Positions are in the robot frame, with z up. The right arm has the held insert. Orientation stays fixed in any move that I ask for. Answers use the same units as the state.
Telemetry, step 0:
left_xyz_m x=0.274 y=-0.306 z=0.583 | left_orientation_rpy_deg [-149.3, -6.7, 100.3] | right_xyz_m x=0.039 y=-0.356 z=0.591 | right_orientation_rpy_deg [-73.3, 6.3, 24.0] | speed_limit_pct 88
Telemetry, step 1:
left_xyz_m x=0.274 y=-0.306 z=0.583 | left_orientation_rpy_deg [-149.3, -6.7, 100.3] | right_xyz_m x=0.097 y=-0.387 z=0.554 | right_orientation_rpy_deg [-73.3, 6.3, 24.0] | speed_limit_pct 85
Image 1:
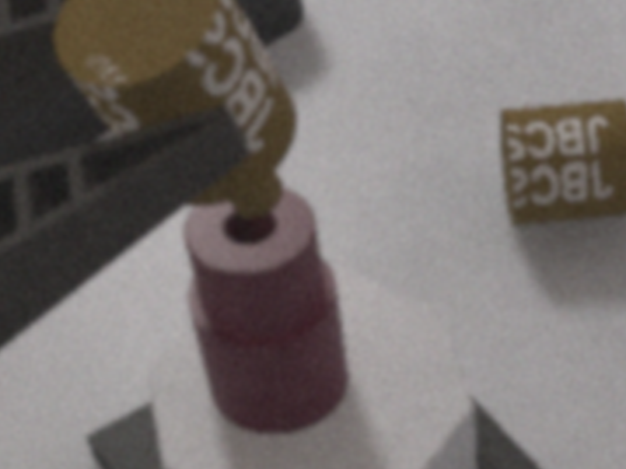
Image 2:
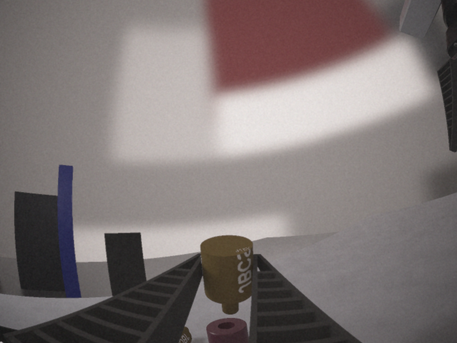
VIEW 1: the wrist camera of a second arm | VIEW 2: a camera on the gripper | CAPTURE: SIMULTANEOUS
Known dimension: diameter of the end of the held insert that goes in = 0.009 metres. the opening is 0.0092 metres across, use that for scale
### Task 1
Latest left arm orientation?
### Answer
[-149.3, -6.7, 100.3]
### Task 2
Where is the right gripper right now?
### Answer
x=0.097 y=-0.387 z=0.554
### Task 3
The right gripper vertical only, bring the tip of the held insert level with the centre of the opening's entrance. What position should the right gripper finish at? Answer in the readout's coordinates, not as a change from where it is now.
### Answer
x=0.097 y=-0.387 z=0.545
